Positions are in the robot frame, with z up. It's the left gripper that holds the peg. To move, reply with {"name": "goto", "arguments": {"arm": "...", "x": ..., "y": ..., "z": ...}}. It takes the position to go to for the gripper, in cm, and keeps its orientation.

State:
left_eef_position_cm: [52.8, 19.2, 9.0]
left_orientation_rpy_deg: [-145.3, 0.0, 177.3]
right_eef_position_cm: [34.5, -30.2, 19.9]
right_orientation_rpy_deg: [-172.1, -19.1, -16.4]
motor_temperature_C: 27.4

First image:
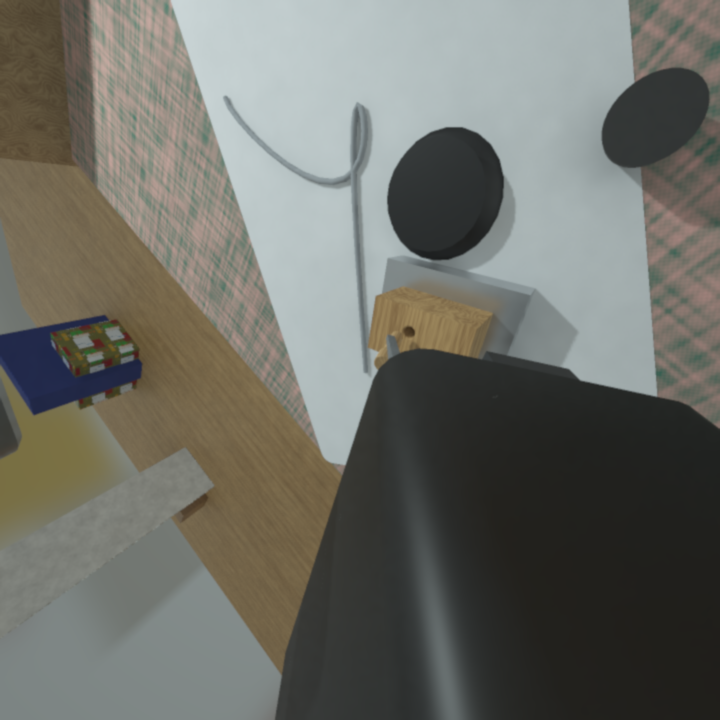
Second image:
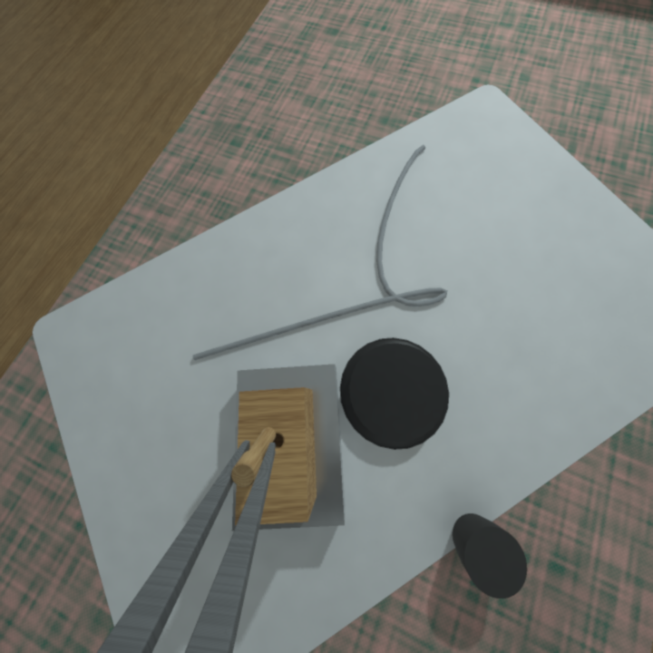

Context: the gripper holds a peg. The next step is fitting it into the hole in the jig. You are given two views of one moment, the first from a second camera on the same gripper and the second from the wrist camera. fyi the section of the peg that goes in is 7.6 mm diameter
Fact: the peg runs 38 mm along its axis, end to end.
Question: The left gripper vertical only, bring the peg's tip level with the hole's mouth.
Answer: {"name": "goto", "arguments": {"arm": "left", "x": 52.8, "y": 19.2, "z": 8.3}}
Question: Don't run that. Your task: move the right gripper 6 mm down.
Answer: {"name": "goto", "arguments": {"arm": "right", "x": 34.5, "y": -30.2, "z": 19.3}}
